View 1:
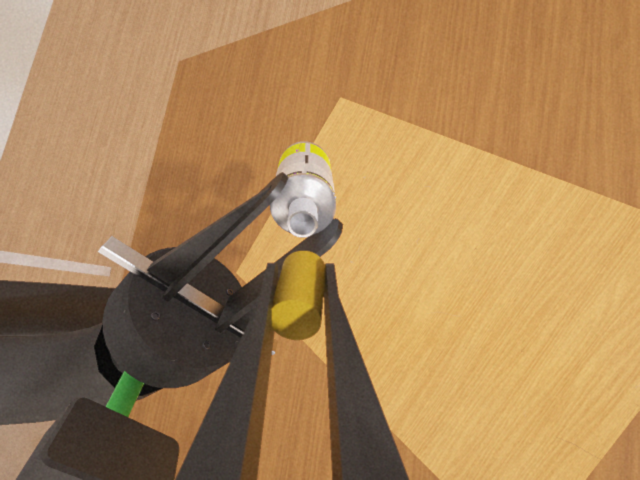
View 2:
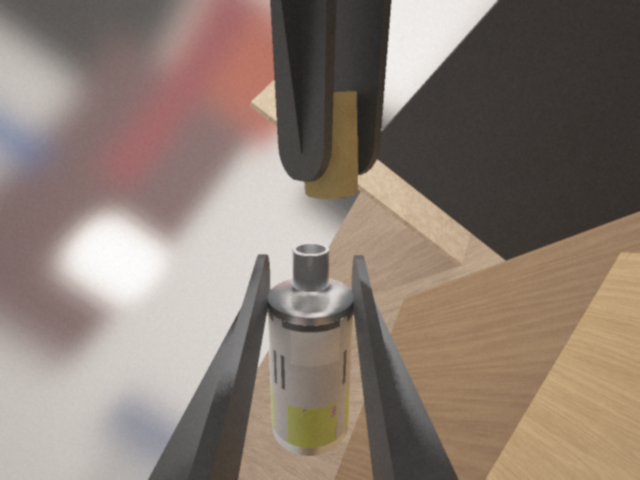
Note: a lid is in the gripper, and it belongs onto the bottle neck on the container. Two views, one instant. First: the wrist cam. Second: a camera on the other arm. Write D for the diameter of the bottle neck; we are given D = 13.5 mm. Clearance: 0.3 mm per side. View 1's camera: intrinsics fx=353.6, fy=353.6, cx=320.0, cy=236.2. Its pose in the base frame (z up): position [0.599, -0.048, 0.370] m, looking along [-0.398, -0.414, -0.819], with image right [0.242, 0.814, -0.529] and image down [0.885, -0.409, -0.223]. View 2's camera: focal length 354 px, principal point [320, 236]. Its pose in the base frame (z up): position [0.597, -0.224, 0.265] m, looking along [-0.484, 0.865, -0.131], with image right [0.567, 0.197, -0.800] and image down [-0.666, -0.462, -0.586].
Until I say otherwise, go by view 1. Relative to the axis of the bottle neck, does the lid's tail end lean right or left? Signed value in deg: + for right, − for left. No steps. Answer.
-5
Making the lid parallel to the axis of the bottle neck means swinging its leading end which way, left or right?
Left
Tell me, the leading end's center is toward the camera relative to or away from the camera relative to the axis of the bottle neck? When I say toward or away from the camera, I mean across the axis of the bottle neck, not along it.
Away
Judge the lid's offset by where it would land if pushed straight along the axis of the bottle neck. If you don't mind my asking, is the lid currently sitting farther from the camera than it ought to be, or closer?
farther
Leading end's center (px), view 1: [304, 268]
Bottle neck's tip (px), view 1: [302, 224]
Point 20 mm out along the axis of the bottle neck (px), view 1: [301, 248]
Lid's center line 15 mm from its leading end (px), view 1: [300, 292]
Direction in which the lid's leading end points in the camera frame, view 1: [0.06, -0.49, 0.87]
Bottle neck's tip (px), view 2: [310, 248]
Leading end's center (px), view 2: [331, 192]
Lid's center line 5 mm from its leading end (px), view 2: [330, 176]
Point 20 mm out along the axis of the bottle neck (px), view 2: [311, 193]
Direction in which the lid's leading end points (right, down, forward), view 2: [0.06, 0.93, 0.36]
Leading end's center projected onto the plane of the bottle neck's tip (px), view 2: [330, 254]
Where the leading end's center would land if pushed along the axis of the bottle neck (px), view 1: [305, 241]
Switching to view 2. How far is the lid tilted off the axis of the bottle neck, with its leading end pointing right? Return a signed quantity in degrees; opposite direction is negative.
4
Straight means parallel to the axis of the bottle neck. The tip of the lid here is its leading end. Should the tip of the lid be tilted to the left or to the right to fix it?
The tip should be tilted to the left.
